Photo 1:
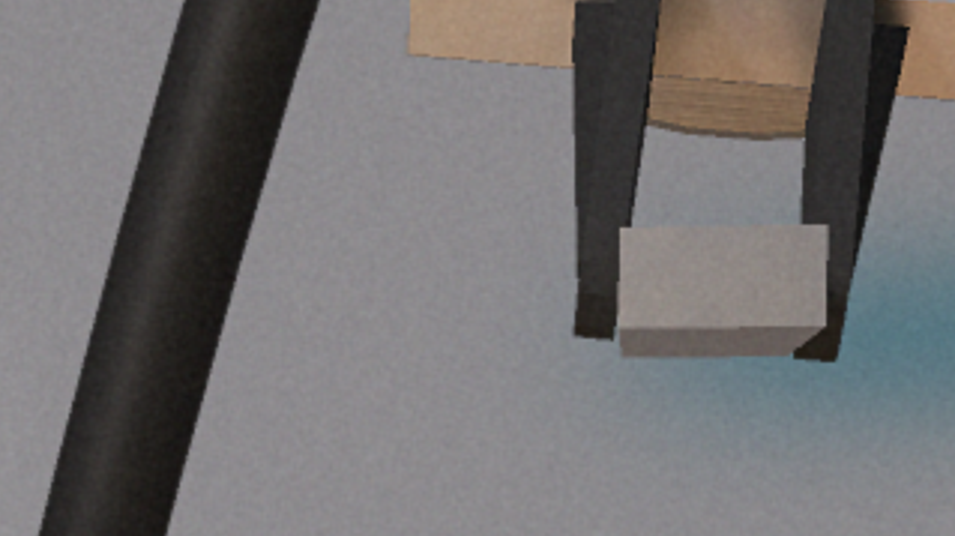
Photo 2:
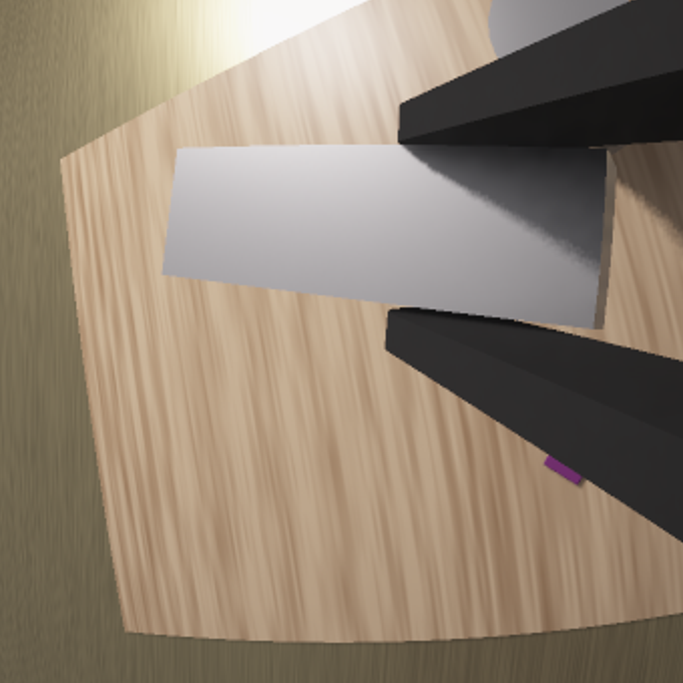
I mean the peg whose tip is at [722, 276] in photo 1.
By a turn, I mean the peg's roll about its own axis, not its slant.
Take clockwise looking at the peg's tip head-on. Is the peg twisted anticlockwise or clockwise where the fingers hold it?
Anticlockwise

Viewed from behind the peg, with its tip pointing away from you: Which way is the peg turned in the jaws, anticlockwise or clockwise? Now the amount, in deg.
6 degrees clockwise
